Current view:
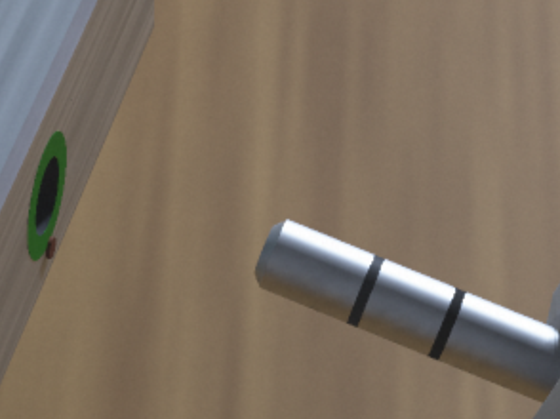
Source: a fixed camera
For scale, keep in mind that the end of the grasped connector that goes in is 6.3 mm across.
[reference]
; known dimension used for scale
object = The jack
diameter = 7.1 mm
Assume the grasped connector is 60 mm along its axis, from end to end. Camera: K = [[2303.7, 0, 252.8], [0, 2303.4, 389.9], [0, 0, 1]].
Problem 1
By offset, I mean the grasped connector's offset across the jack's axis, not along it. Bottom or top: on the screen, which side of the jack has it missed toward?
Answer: bottom

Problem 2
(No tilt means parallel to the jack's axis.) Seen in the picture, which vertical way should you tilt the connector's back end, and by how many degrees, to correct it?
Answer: Up, 11°

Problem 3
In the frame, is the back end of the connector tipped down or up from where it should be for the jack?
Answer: down

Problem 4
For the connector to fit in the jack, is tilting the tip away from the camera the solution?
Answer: Yes
